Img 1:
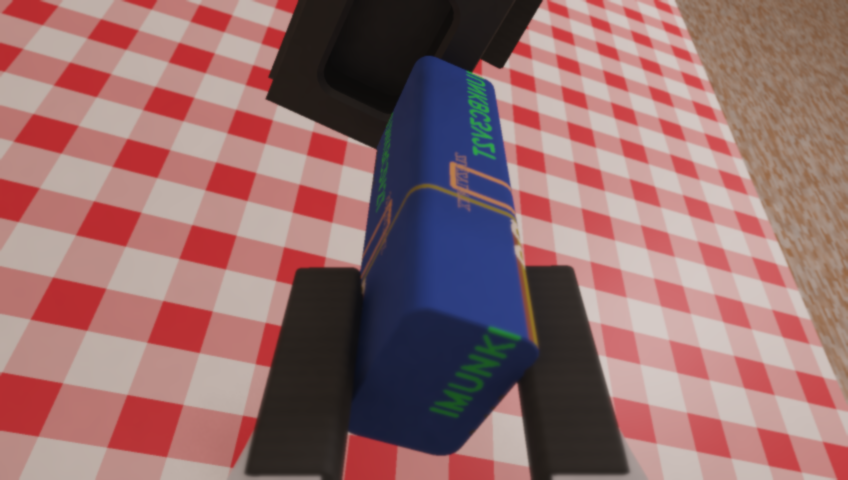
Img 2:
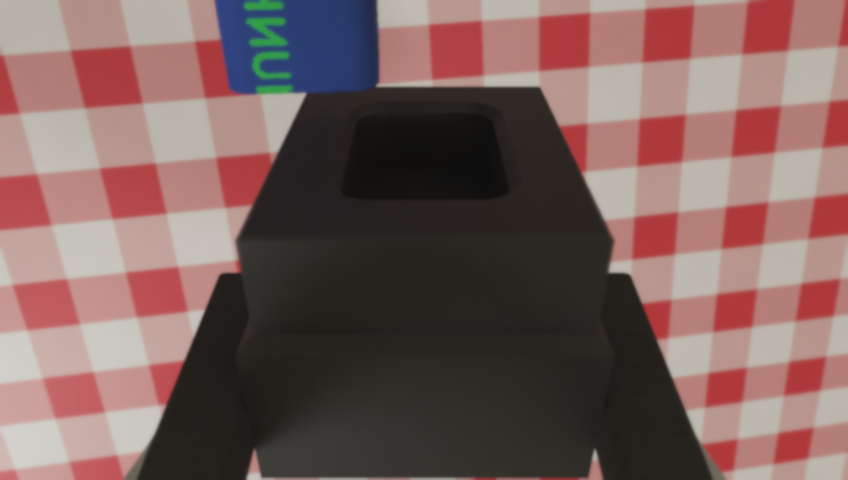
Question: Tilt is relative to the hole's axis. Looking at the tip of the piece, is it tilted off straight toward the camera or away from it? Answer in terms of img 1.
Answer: Toward
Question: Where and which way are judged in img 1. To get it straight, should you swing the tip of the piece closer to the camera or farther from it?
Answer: farther
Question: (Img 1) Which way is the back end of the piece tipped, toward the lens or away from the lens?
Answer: Away from the lens
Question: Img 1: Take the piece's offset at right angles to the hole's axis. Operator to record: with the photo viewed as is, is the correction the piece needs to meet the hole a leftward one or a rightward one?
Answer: Leftward
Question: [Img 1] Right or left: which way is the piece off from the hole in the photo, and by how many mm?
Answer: Right, 9.6 mm
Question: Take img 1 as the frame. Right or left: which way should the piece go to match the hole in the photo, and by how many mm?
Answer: Left, 9.6 mm
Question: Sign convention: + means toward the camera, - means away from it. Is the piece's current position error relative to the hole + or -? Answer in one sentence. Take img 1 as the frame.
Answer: The error is -.
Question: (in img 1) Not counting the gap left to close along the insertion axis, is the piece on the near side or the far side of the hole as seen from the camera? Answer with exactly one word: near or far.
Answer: far
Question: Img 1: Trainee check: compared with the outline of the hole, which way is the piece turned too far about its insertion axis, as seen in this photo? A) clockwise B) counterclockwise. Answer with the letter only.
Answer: B
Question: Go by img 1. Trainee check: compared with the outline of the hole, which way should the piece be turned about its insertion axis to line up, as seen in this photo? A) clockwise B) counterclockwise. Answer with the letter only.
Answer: A
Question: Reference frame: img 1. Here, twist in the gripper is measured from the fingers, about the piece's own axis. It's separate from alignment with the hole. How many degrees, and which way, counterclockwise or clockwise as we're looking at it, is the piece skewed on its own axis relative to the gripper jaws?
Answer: 25 degrees clockwise
